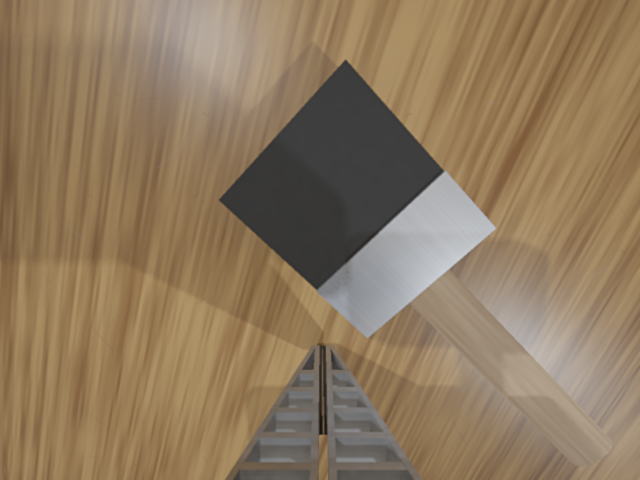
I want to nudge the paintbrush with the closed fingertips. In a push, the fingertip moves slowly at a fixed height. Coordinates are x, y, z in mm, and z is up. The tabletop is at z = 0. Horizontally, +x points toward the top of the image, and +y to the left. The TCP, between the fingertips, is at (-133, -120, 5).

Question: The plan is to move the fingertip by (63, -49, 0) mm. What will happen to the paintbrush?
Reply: It slides, and turns clockwise by about 25° (seen from above).
